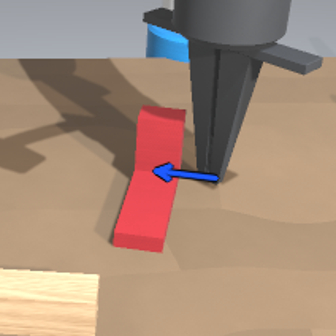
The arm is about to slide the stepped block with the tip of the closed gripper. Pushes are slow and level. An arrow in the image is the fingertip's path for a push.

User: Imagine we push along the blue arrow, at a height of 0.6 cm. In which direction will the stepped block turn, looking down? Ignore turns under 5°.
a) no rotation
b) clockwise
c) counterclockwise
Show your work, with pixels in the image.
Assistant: The push goes from [215, 178] to [156, 171].
In the image, it goes mostly left.
The center of mass is at [154, 173]. Projected to the push's height, it's at [153, 186].
The push's line passes above the center of mass.
Pushing left, above the center of mass, turns it counterclockwise.
Answer: c
